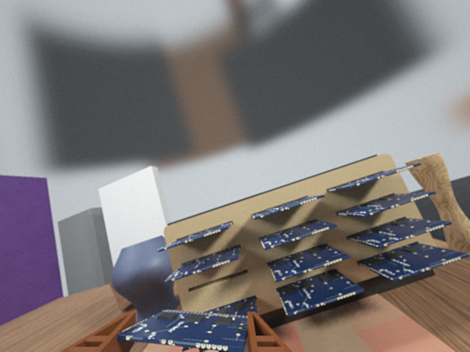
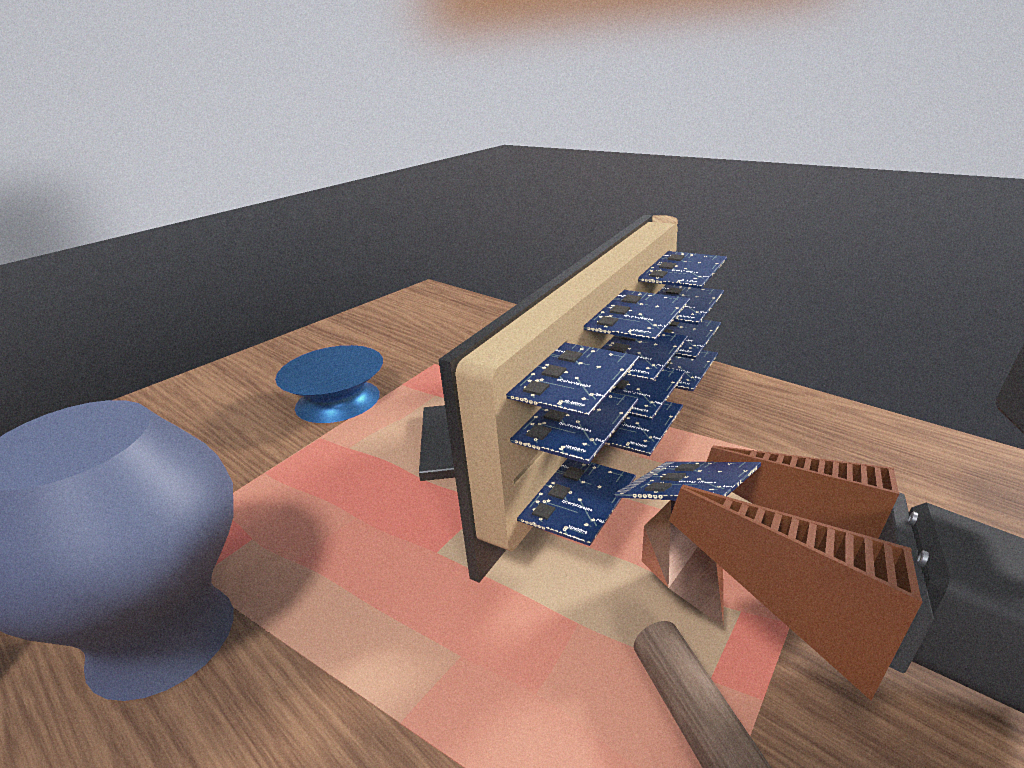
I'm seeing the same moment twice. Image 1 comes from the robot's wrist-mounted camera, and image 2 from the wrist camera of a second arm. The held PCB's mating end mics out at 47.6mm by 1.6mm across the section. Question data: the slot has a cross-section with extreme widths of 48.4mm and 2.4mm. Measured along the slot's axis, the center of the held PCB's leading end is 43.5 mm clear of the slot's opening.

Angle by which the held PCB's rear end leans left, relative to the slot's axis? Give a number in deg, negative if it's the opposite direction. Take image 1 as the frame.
+10.2
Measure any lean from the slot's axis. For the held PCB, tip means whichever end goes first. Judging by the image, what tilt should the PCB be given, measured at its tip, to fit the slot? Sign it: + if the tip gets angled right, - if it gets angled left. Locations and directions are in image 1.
-10.2°
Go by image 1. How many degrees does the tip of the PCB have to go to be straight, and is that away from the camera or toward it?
13.4°, toward the camera
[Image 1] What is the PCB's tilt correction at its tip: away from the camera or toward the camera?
The tip needs 13.4° toward the camera.
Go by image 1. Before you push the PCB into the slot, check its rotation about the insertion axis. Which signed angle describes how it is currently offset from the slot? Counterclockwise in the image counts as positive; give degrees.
-18.4°
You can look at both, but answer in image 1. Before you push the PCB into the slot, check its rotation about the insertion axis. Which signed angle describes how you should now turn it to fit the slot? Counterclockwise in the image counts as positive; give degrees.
+18.4°
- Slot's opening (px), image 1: [218, 280]
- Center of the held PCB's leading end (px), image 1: [206, 314]
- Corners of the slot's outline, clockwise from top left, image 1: [188, 289], [247, 269], [248, 272], [189, 292]
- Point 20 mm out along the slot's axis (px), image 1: [214, 293]
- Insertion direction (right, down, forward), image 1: [0.05, 0.16, 0.99]
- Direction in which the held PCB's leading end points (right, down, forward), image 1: [0.14, 0.42, 0.89]
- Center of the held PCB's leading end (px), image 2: [642, 478]
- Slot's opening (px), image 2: [543, 450]
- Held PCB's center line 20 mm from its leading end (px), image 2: [692, 479]
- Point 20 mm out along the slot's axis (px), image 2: [587, 462]
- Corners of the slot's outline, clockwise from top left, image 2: [569, 419], [569, 424], [514, 484], [514, 479]
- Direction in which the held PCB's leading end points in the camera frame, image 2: [-0.79, 0.07, 0.61]
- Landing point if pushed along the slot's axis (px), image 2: [543, 450]
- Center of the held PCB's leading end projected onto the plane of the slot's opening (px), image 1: [218, 281]
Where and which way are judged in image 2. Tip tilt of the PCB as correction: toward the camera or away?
As correction, the tip should be tilted 10.7° toward the camera.
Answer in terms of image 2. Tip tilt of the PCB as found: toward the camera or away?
As found, the tip is tilted 10.7° away from the camera.
